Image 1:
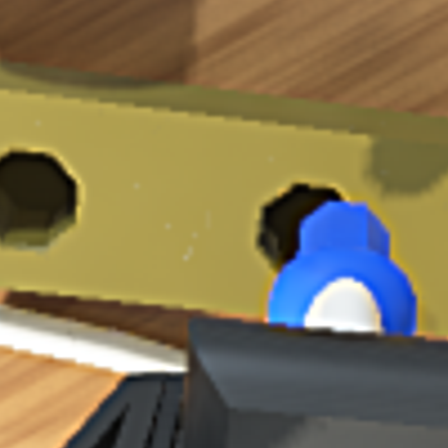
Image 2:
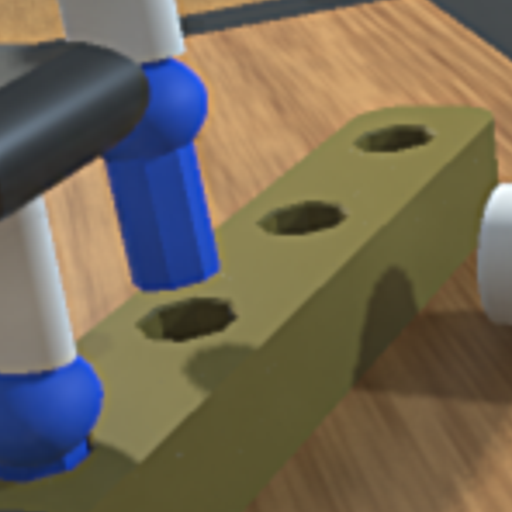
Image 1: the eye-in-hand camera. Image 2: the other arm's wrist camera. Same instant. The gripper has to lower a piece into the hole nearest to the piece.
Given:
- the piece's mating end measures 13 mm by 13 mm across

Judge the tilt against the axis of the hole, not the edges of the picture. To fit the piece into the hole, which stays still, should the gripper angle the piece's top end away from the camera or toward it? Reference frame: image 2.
Angle the top end 8 degrees toward the camera.
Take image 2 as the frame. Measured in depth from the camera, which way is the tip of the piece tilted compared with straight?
Toward the camera
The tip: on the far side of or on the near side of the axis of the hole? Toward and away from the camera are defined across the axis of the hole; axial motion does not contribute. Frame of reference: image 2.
near side
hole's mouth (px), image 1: (309, 232)
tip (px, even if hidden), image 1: (343, 240)
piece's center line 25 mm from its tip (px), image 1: (342, 314)
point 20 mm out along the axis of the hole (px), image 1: (320, 274)
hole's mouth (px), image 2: (188, 318)
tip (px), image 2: (177, 278)
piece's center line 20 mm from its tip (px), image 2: (149, 153)
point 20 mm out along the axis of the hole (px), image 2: (167, 201)
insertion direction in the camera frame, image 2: [0.14, 0.90, 0.42]
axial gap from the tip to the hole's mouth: 8.9 mm
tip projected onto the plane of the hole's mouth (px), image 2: (186, 330)
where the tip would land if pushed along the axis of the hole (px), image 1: (337, 223)
